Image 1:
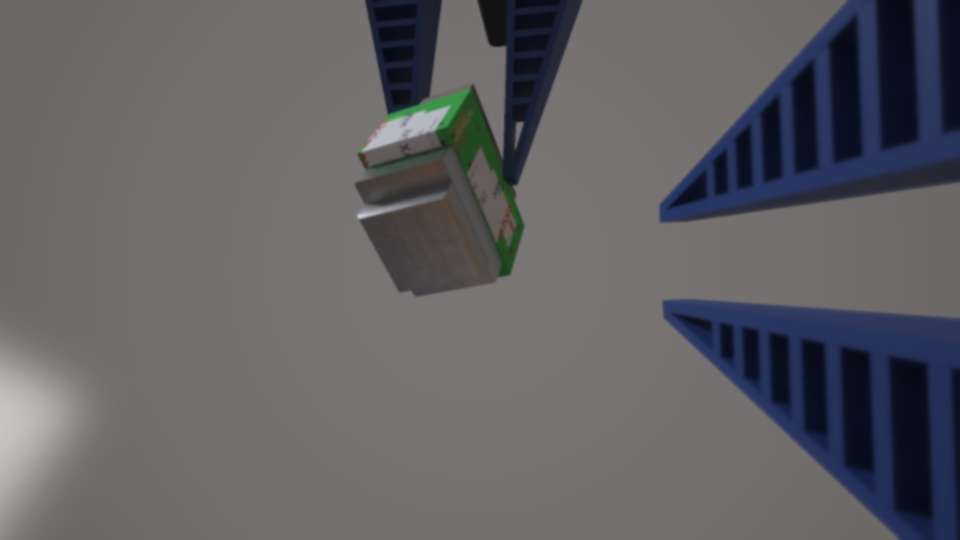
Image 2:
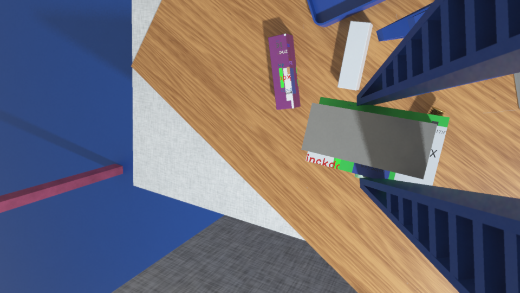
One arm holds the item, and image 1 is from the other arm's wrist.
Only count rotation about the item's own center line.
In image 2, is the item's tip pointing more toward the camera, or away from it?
Away
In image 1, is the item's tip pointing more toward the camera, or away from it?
Toward
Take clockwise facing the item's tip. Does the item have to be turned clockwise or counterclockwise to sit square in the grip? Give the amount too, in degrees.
Clockwise, 15°
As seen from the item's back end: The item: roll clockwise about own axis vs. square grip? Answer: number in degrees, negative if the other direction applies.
15
